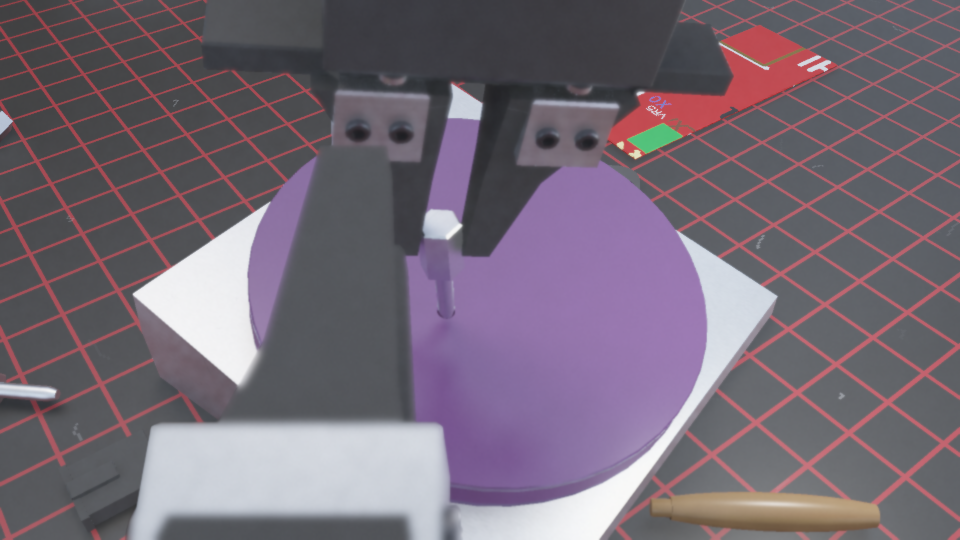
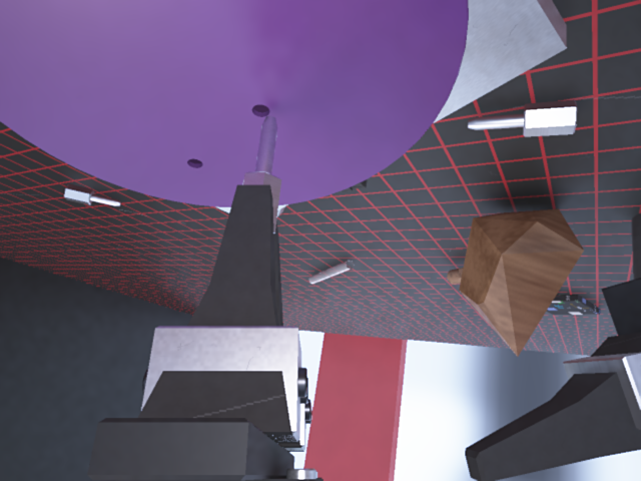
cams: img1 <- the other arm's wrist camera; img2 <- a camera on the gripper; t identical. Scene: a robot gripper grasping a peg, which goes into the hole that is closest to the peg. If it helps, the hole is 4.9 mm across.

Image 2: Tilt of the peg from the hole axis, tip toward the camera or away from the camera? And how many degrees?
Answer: toward, 11 degrees
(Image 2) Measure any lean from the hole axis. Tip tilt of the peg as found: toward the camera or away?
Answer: As found, the tip is tilted 11° toward the camera.
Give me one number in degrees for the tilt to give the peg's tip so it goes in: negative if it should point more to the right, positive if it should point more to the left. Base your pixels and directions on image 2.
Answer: +4°
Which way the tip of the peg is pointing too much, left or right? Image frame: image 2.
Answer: It points too much to the right.
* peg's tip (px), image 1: [446, 314]
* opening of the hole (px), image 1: [445, 311]
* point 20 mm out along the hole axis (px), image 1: [456, 264]
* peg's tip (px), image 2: [270, 118]
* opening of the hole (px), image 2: [260, 110]
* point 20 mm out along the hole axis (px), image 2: [256, 169]
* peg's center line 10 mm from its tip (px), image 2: [266, 151]
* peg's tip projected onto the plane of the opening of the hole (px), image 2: [271, 111]
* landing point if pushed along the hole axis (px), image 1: [445, 320]
